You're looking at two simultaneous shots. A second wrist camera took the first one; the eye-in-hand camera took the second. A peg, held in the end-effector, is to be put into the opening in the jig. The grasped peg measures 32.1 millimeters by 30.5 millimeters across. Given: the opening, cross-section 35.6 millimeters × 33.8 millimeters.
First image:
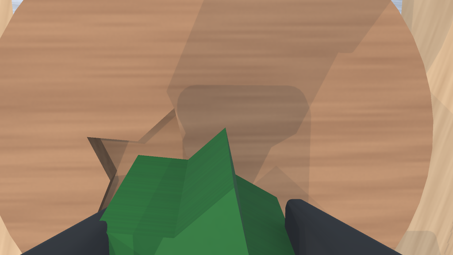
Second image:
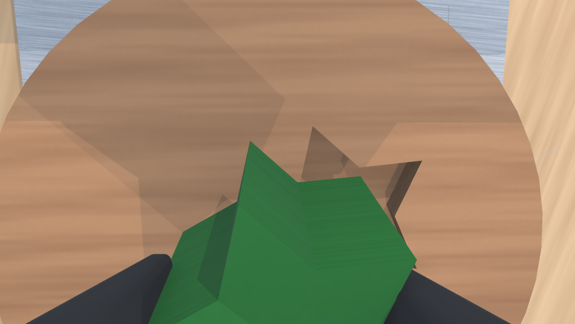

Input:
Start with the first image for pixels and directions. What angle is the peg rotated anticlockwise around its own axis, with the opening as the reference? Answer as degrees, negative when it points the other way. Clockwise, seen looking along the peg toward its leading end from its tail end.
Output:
-1

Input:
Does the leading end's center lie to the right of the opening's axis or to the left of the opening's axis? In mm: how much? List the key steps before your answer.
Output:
Leading end at [201, 197], opening at [152, 180]
Gap along the axis ≈ 9.9 mm
Pushed straight in, it lands at [202, 182]
Its miss has a component of 49.0 px to the right
Scale that way ≈ 4.1 px/mm
Offset = 49.0 / 4.1 = 12.0 mm
=> Right, 12.0 mm

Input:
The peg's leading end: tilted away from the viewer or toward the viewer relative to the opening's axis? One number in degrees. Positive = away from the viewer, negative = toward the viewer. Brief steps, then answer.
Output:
If it were straight, the peg would be seen about 22° from end-on
It's seen about 22° from end-on
Its tail end leans 22 - 22 = 0°
=> 0
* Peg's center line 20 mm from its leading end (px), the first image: [198, 240]
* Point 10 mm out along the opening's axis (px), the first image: [146, 195]
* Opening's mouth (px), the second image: [341, 217]
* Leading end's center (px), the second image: [280, 231]
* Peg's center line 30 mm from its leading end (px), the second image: [285, 316]
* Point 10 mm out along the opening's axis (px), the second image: [349, 235]
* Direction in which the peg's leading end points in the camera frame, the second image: [-0.04, -0.22, 0.98]
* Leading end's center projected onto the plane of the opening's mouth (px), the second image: [279, 213]
